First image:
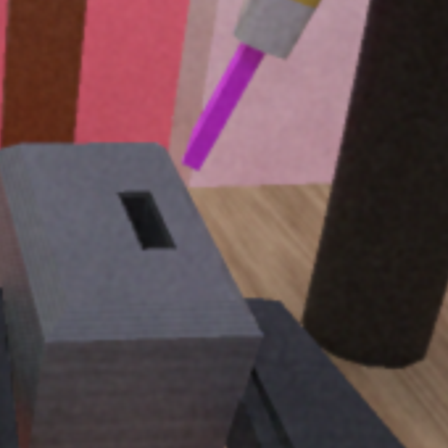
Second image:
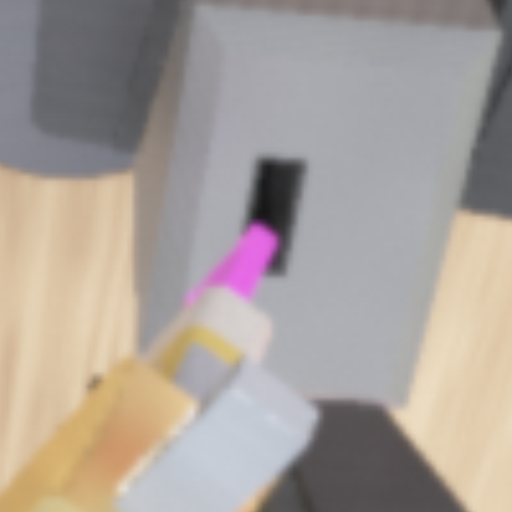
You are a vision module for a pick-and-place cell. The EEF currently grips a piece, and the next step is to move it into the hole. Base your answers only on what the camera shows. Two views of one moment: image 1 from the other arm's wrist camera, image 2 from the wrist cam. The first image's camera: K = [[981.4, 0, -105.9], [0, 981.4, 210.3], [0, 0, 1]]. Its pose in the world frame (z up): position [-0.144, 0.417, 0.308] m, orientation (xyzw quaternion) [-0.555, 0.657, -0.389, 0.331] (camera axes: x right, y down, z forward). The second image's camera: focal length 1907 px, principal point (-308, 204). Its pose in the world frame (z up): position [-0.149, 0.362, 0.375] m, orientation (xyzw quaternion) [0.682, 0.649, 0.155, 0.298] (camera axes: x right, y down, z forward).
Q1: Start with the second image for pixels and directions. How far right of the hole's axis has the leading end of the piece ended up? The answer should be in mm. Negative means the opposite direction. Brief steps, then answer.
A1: Tip at (232, 266), hole at (270, 217)
Gap along the axis ≈ 8.9 mm
Pushed straight in, it lands at (226, 206)
Its miss has a component of 42.4 px left
Scale that way ≈ 13.8 px/mm
Offset = 42.4 / 13.8 = 3.1 mm
=> -3.1

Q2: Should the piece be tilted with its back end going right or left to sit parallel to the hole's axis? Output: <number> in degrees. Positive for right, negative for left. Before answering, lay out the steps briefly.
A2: Tip at (232, 266)
20 mm back along its center line: (160, 417)
If it were straight, that would be at (249, 431)
The difference has a component of 87.0 px left
At about 16.38 px/mm, that's 87.0 / 16.38 = 5.3 mm
Its back end leans asin(5.3 / 20) = 15° that way, so its tip points right
=> 15

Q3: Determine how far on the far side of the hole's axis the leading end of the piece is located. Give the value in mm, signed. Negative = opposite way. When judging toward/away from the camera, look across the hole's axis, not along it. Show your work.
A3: The second image: tip at (232, 266), hole at (270, 217)
The first image: tip at (194, 152), hole at (145, 219)
Let g be the gap along the axis, d the offset away from the second image's camera, and s the offset to the right in the second image
s ≈ -3.1 mm
In the second image it looks 3.2 mm out along the axis: 0.5 g + 0.87 d + 0.02 s = 3.2
In the first image it looks 7.7 mm out along the axis: 0.81 g + 0.46 d - 0.35 s = 7.7
Solving: g = 9.0 mm, d = -1.4 mm
=> -1.4

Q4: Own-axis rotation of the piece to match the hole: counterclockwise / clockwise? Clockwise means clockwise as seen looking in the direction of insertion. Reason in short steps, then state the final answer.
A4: Across its tip, its midline runs from (222, 259) to (243, 274)
Matched to the hole, that would run from (220, 263) to (245, 269)
So it's rolled about 27° clockwise
=> counterclockwise
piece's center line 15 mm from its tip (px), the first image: (268, 20)
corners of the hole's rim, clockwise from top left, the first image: (122, 194), (147, 193), (171, 246), (144, 246)
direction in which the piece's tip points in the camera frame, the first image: [-0.29, 0.79, 0.55]
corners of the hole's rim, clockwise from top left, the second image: (261, 161), (301, 165), (279, 271), (241, 267)
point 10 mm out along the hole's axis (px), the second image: (280, 286)
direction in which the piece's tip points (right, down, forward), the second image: [0.45, -0.45, 0.77]
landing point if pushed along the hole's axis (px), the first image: (177, 221)

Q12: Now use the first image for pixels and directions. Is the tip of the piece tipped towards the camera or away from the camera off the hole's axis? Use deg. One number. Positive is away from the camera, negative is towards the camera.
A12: -7

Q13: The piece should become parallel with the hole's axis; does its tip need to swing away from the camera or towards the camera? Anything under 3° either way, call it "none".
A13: away
